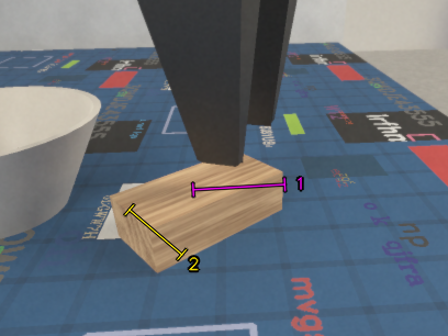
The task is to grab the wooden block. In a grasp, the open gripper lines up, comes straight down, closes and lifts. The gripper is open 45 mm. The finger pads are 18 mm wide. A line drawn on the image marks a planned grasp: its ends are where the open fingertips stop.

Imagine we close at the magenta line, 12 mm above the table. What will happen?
A finger hits the wooden block on the way in.
